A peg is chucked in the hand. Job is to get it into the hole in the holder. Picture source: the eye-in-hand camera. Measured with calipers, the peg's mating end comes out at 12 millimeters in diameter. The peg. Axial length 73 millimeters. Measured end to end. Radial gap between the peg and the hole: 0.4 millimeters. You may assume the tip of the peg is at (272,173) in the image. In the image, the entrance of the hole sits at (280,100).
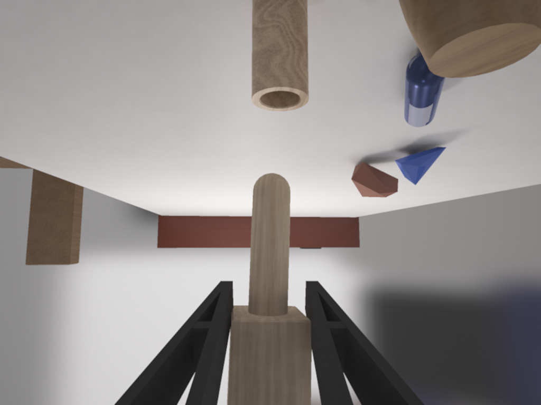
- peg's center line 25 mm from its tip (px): (269,253)
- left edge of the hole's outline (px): (260,100)
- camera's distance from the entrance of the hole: 11.1 cm
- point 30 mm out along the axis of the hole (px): (280,192)
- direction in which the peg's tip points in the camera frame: [0.03, -0.99, 0.13]
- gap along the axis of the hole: 23.9 mm
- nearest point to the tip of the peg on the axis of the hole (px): (280,173)
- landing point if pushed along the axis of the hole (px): (272,101)
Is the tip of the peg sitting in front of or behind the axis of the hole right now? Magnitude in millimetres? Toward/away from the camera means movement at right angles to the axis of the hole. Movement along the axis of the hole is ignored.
1.1 mm behind
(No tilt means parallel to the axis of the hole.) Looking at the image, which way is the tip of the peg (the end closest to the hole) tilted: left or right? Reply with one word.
right
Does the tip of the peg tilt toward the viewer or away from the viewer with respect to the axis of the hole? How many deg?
1° away
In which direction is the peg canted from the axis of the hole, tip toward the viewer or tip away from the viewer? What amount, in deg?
1° away
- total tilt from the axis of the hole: 2°
